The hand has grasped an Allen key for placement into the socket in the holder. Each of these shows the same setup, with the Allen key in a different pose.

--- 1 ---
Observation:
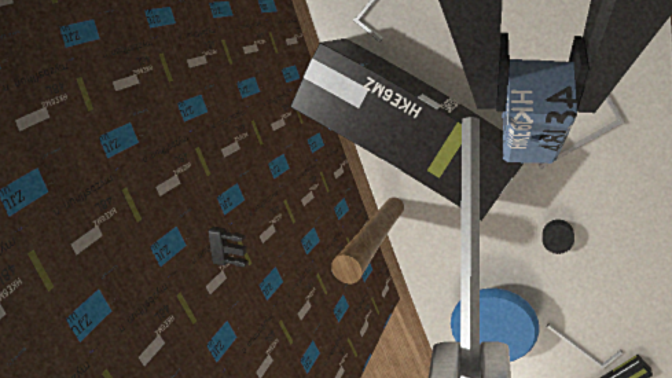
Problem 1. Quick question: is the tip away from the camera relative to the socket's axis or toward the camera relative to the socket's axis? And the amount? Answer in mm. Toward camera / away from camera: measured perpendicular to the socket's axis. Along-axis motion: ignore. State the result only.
12.2 mm toward

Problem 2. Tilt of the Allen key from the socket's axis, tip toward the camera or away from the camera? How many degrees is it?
0°

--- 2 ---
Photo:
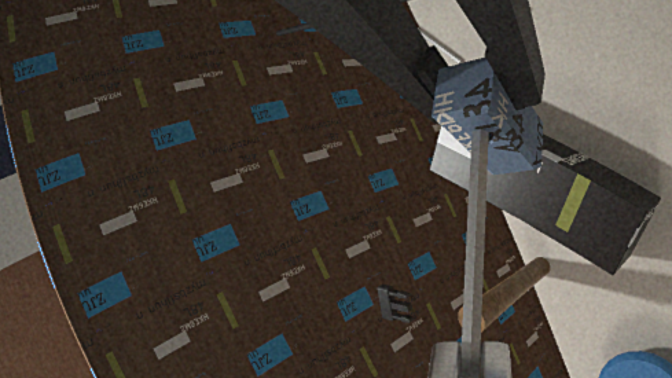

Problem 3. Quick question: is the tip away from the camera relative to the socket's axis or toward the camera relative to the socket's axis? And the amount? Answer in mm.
2.8 mm toward

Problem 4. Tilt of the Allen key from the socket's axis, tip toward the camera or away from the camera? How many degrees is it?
0°

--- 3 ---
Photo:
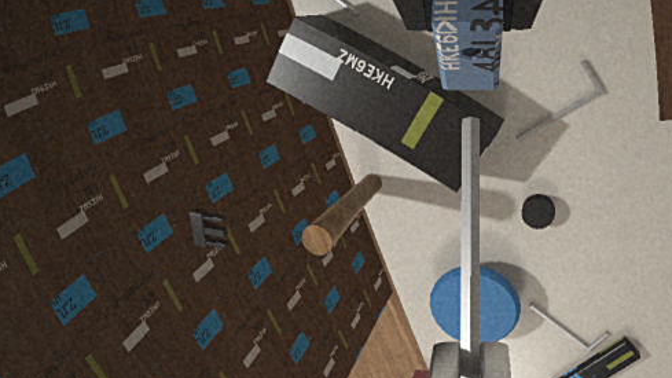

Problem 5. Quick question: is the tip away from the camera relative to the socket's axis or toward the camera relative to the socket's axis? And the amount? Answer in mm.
0.0 mm

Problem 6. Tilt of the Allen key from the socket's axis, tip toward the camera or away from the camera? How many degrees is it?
0°

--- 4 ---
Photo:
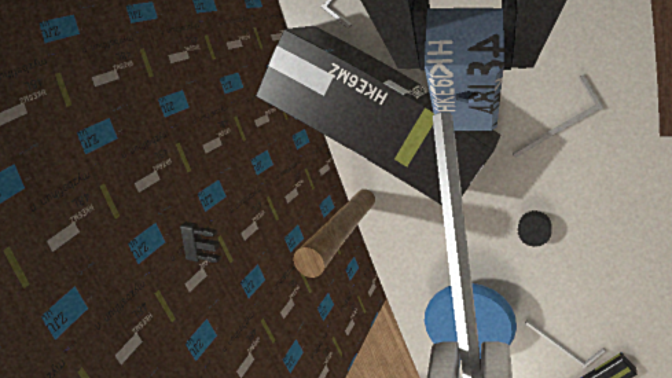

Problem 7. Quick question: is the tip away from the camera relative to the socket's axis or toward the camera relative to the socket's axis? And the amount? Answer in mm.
0.4 mm away

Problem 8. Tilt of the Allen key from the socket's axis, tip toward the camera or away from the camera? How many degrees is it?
6° toward

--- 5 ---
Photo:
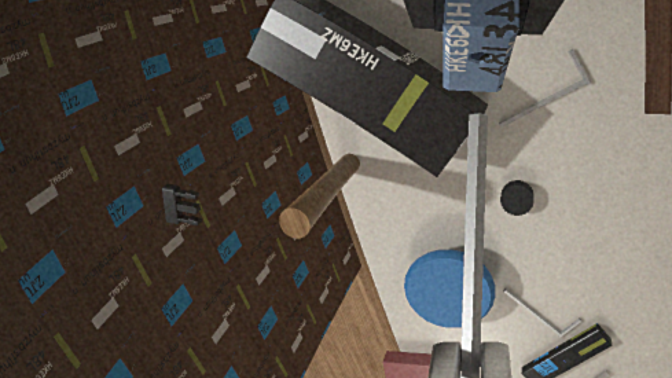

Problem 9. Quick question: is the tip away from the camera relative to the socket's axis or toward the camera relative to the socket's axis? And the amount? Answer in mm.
0.0 mm

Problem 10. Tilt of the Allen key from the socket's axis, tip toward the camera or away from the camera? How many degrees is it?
0°

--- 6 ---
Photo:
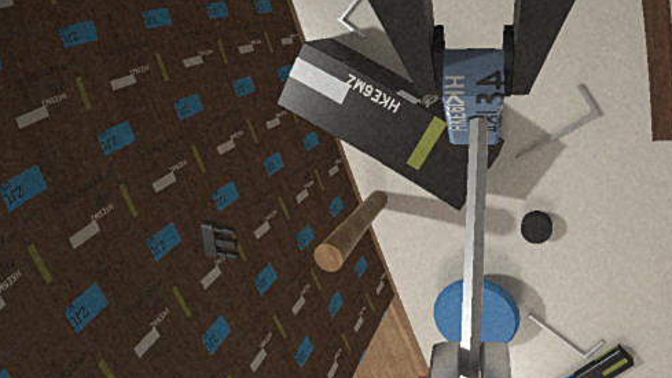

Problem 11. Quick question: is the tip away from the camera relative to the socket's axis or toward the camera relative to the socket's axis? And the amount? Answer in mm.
20.7 mm toward

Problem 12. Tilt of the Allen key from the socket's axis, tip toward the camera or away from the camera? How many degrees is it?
0°

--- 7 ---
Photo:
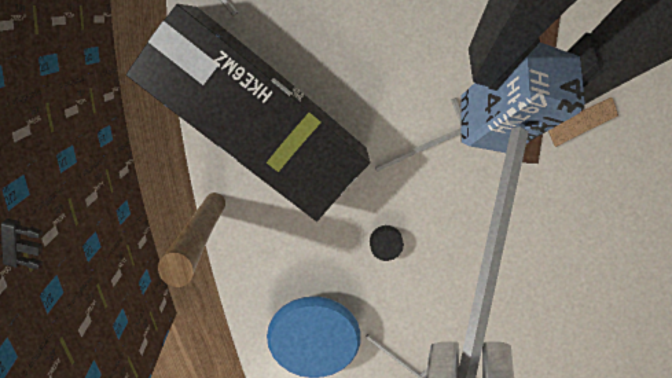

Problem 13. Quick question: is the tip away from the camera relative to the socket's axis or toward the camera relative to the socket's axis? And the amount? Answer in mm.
3.3 mm toward

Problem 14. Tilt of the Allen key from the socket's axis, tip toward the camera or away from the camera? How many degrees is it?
4° away

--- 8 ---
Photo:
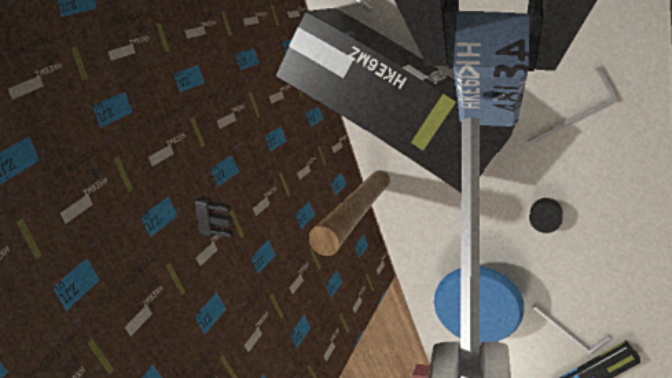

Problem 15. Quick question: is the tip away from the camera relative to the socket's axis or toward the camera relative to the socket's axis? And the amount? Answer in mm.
0.0 mm

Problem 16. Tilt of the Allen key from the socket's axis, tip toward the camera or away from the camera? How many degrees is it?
2° away
